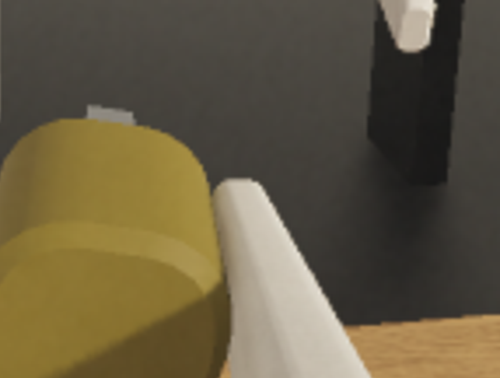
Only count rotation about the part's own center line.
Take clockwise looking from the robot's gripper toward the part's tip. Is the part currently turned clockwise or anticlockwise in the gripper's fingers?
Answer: Clockwise
